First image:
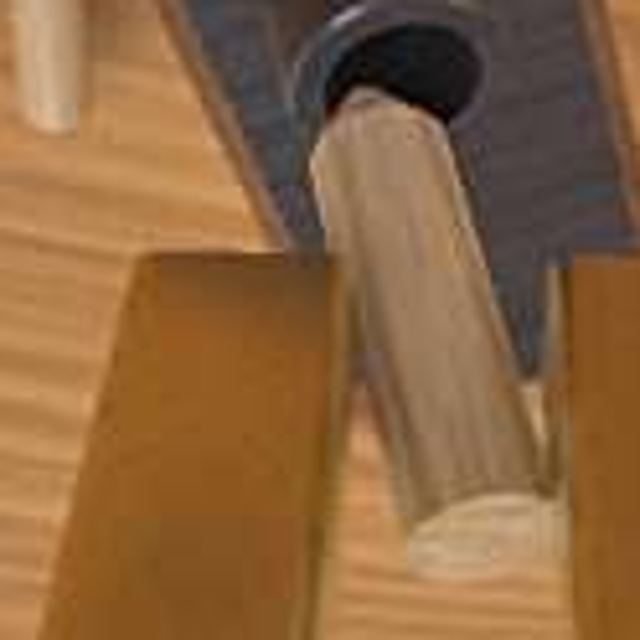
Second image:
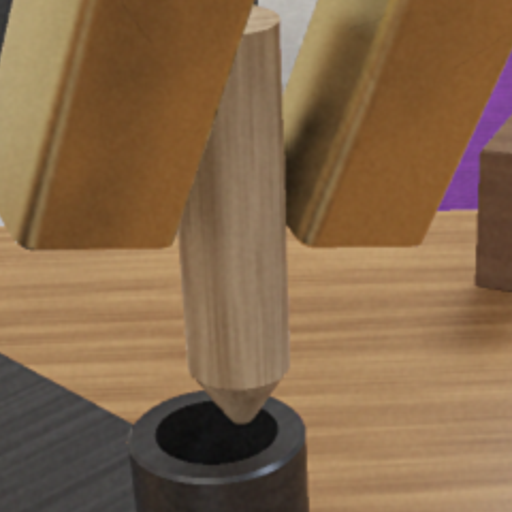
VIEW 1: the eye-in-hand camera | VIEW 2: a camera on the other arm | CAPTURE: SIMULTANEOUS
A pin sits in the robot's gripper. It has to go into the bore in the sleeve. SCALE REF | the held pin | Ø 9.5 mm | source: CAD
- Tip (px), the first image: (363, 97)
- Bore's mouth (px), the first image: (403, 84)
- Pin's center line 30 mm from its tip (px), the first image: (457, 444)
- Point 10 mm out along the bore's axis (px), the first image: (437, 186)
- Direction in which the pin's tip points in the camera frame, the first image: [-0.22, -0.67, 0.71]
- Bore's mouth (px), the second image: (216, 431)
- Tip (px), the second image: (242, 418)
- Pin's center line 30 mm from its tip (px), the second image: (225, 103)
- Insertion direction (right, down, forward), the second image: [0.00, 0.81, 0.58]
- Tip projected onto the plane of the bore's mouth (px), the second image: (242, 419)
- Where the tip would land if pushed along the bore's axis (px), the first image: (362, 95)

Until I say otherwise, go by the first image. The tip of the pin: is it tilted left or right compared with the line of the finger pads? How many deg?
Left, 13°

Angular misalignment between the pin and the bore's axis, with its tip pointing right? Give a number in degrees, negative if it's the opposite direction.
1

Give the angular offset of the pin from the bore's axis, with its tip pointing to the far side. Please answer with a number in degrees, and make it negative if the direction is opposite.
0

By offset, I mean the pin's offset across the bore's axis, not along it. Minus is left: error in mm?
-3.0 mm

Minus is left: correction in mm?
3.0 mm
